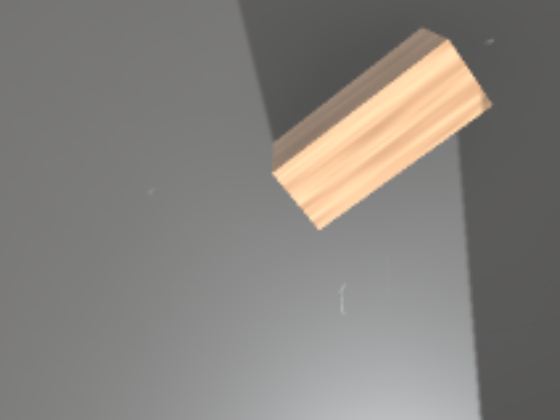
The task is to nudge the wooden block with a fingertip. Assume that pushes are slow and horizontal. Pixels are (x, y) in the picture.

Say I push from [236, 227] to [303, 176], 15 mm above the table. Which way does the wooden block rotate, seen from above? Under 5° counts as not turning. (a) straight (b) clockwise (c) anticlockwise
a

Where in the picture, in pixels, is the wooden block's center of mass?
[372, 126]

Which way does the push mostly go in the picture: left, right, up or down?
right
